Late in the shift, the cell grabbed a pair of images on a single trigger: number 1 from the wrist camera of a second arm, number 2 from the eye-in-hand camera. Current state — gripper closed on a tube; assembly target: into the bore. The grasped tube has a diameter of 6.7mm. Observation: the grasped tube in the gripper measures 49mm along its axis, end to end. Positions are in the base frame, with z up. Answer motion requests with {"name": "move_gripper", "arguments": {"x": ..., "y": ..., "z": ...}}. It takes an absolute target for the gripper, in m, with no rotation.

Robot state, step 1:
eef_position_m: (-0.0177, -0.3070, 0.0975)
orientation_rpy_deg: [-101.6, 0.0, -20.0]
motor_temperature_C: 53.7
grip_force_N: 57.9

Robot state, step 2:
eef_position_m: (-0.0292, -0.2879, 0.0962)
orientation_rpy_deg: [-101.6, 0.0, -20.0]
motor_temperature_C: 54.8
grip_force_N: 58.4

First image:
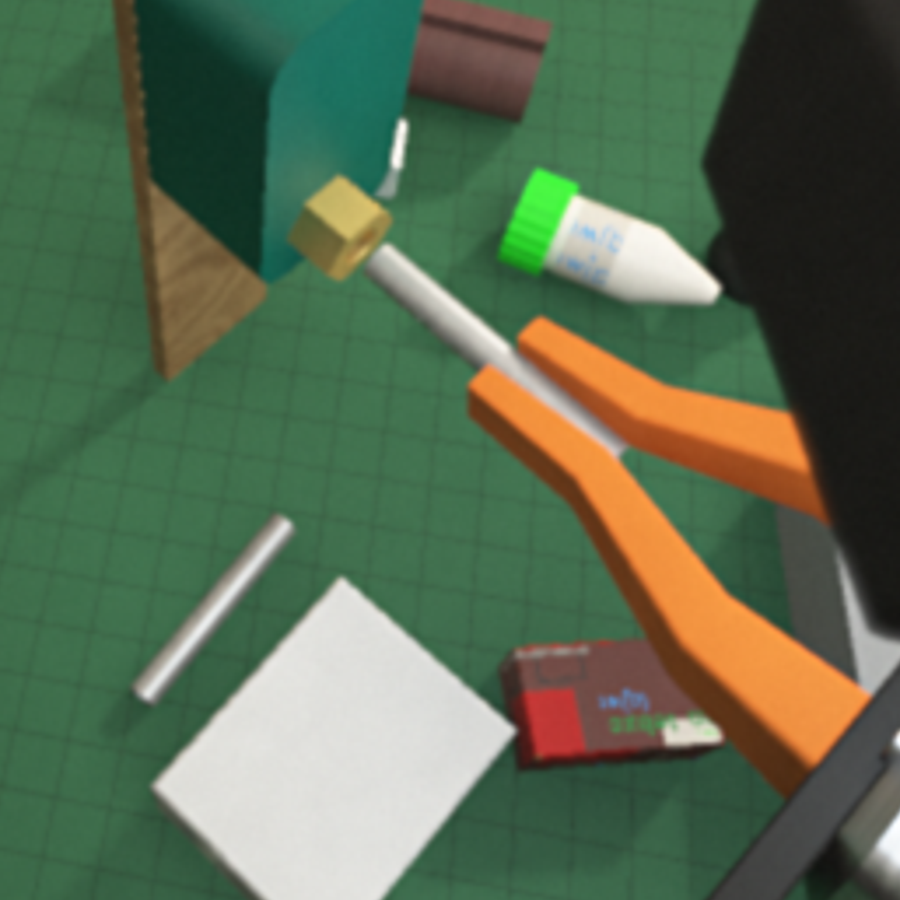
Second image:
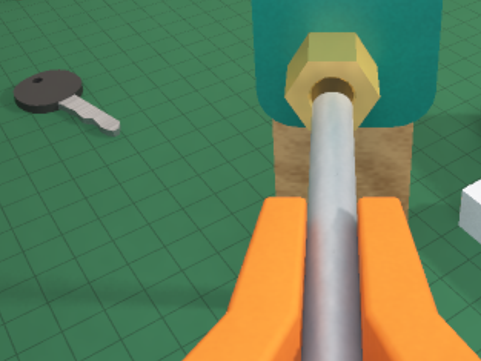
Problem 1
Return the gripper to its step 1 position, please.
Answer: {"name": "move_gripper", "arguments": {"x": -0.0177, "y": -0.3070, "z": 0.0975}}
